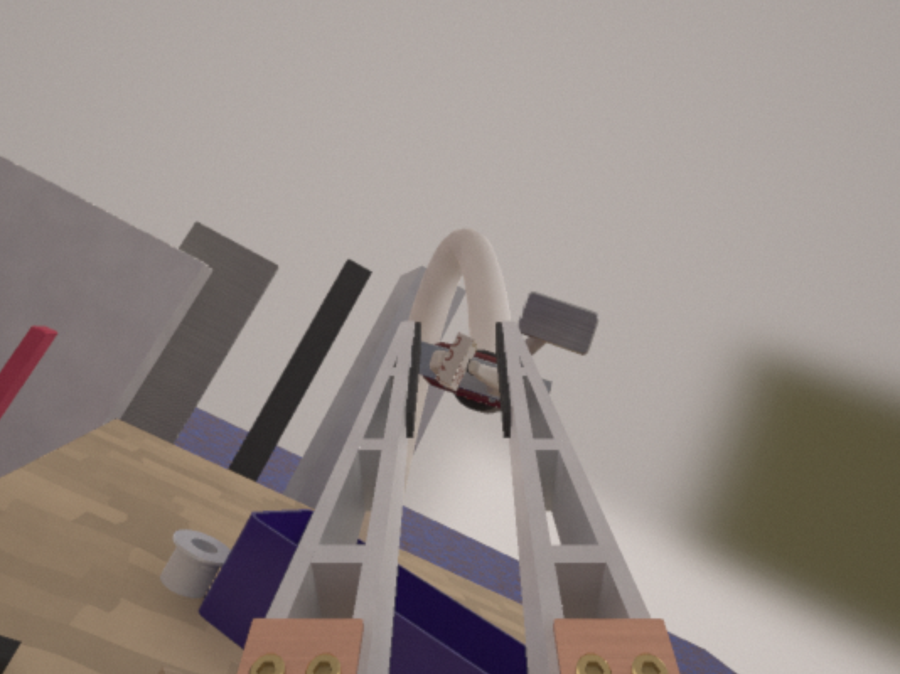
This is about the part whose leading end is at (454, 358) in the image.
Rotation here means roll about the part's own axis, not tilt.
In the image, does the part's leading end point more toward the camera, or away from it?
Toward

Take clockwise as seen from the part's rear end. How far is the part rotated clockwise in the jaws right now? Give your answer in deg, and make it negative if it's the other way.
-9

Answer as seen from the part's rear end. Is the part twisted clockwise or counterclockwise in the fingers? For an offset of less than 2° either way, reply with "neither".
Counterclockwise

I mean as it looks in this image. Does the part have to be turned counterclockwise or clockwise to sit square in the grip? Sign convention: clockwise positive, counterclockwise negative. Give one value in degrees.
-9

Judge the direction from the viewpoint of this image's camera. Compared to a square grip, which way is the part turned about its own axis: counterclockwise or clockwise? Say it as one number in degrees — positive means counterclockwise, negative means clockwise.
-9
